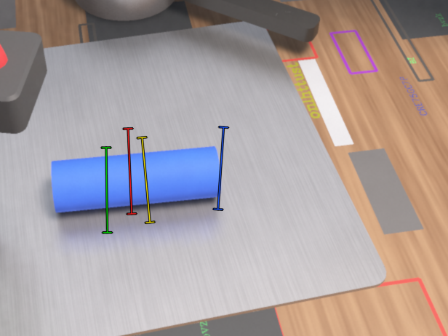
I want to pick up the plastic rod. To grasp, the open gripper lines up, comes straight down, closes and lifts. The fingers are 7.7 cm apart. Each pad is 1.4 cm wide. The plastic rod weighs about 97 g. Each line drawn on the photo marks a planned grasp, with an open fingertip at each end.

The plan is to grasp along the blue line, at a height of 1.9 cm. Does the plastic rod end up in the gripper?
No
